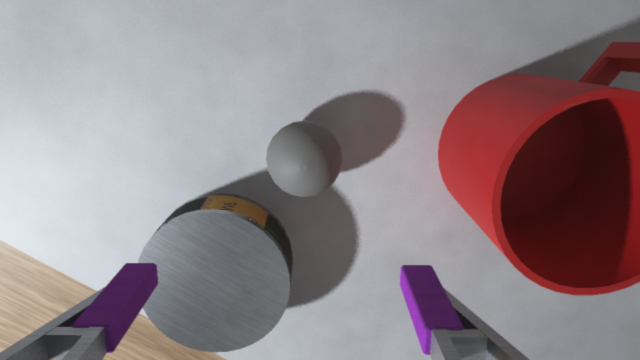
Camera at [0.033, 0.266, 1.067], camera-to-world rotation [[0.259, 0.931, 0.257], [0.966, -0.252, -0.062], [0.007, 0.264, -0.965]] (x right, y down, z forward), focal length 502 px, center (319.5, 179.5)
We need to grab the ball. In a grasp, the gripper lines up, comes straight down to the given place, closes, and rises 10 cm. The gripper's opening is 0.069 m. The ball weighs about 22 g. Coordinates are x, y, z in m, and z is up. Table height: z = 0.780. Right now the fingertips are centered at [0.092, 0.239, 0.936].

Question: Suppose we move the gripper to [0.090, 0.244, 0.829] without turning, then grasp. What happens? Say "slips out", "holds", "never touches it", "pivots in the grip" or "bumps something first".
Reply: never touches it

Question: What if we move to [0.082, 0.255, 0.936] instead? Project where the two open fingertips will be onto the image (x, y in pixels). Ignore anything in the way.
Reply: [199, 229] and [447, 231]

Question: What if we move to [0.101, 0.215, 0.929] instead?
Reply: [98, 309] and [324, 311]

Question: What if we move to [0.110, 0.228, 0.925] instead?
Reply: [154, 318] and [371, 319]

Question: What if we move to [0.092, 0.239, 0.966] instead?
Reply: [118, 333] and [421, 335]
